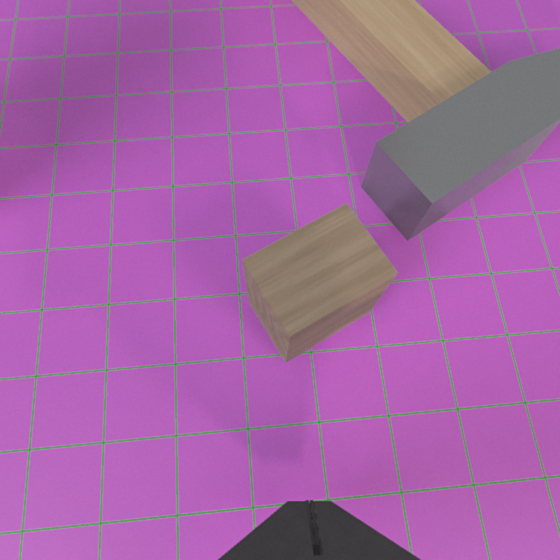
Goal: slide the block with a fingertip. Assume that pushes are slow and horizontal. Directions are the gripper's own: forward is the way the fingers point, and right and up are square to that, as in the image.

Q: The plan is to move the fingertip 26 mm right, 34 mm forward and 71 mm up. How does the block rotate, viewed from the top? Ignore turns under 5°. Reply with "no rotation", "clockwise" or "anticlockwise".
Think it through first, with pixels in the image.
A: The push goes from [308, 525] to [382, 251].
In the image, it goes mostly up.
The center of mass is at [313, 289].
The push's line passes right of the center of mass.
Pushing up, right of the center of mass, turns it counterclockwise.
Answer: anticlockwise
